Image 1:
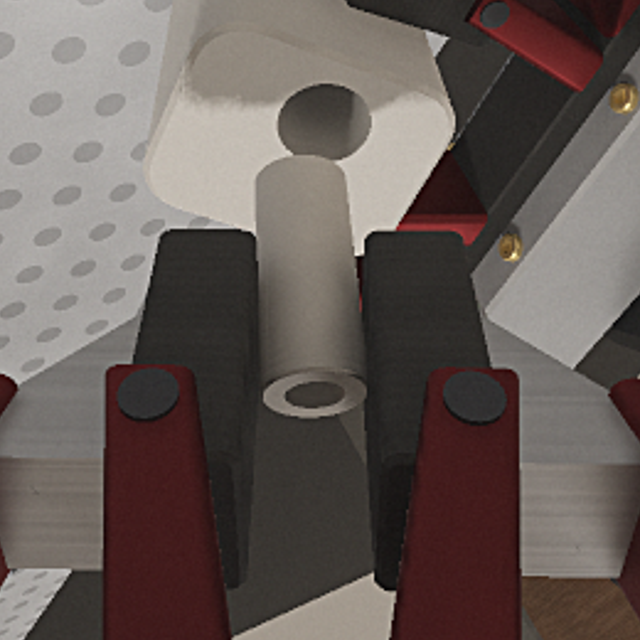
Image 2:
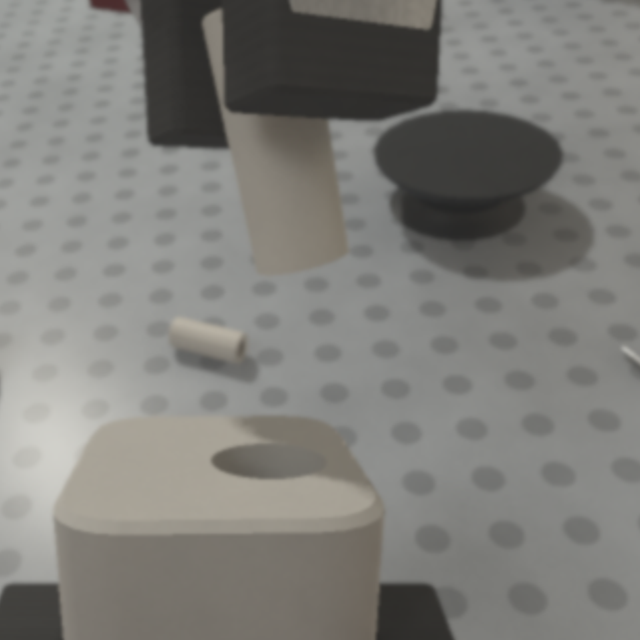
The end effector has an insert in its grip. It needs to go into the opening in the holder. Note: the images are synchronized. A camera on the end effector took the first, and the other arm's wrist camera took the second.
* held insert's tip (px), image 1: [300, 183]
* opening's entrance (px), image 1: [324, 124]
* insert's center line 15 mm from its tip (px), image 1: [308, 306]
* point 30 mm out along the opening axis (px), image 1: [343, 285]
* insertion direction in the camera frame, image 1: [-0.03, -0.52, 0.85]
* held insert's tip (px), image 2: [302, 260]
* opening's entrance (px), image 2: [268, 460]
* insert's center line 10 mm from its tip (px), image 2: [283, 162]
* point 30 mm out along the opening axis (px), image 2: [274, 159]
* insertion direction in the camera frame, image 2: [0.00, 0.94, 0.33]
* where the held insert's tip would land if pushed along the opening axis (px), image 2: [296, 443]
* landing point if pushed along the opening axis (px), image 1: [293, 86]

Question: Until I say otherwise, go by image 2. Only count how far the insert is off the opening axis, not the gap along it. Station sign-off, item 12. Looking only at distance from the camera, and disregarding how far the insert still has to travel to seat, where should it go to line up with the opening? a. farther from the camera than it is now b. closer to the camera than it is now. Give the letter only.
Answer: b

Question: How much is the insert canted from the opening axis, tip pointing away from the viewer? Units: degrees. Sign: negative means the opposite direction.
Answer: 9

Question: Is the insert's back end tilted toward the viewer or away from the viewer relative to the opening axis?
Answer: toward

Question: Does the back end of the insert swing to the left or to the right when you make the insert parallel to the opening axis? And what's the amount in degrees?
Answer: right, 13 deg

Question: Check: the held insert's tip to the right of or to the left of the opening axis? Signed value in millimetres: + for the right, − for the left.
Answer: 3.1

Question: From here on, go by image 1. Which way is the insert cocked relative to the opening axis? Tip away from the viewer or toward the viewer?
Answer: toward
